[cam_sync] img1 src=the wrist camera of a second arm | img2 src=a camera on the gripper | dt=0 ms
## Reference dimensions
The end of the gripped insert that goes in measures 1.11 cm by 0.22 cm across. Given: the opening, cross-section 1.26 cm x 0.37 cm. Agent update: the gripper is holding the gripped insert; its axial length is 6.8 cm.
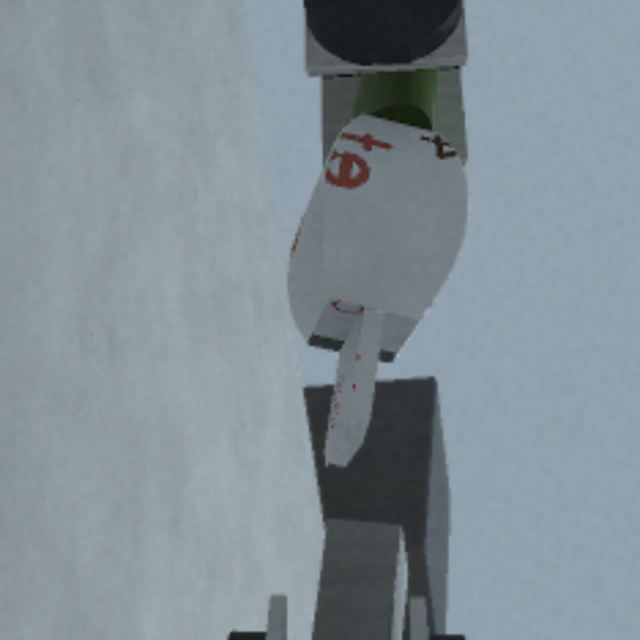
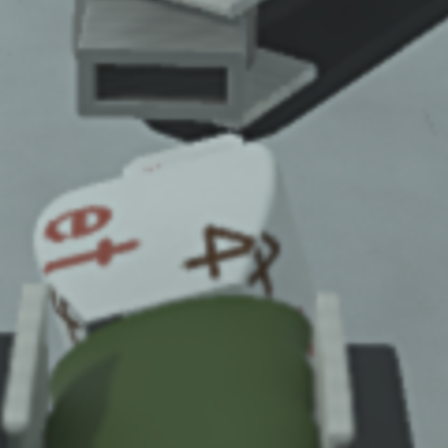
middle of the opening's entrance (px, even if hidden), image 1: [369, 547]
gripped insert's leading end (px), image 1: [343, 455]
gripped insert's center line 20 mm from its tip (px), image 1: [369, 278]
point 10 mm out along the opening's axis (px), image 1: [380, 450]
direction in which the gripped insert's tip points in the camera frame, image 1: [-0.14, 0.86, -0.49]
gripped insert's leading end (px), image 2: [186, 154]
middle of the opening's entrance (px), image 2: [160, 85]
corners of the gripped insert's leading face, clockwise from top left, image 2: [136, 158], [230, 133], [235, 150], [141, 175]
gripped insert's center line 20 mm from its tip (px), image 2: [183, 254]
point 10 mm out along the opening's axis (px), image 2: [158, 127]
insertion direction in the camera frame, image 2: [0.02, -0.25, 0.97]
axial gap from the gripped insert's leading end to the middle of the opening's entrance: 8.2 mm
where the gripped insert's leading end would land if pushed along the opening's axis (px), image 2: [187, 118]
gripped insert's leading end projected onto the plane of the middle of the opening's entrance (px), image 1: [333, 536]

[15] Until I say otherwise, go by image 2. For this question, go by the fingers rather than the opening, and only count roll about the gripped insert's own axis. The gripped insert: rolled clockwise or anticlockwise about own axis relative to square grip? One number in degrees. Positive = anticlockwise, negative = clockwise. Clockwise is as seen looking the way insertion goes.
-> 18

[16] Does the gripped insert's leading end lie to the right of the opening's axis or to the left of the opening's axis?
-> right

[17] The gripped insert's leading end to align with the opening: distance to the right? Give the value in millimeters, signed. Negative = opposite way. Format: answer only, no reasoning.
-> -2.6

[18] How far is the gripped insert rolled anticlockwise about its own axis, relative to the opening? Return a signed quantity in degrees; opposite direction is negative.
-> 18

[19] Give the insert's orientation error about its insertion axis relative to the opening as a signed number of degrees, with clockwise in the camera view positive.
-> -18°

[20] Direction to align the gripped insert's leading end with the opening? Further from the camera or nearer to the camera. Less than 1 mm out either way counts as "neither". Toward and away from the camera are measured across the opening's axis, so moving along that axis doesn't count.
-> nearer

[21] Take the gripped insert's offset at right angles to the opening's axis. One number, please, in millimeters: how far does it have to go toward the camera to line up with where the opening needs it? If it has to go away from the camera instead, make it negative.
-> +3.3 mm

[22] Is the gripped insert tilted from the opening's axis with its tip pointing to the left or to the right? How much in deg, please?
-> 0 deg
